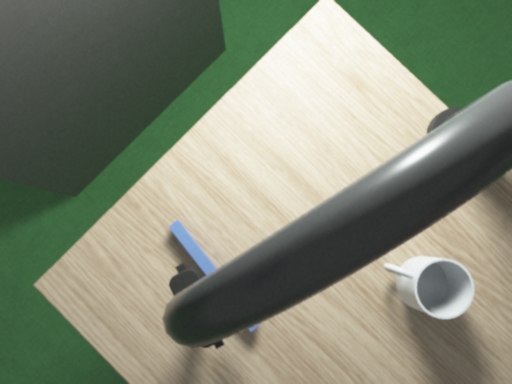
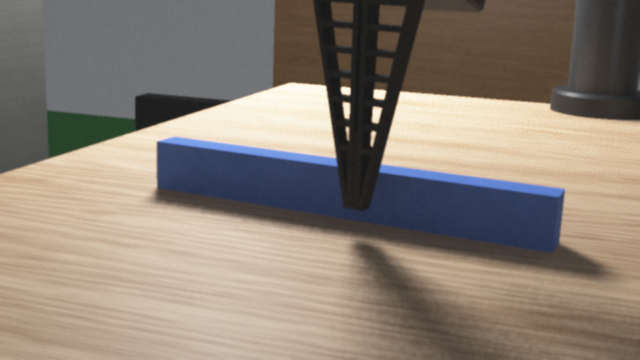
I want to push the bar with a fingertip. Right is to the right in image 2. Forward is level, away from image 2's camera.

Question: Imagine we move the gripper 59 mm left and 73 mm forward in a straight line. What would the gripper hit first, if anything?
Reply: The bar
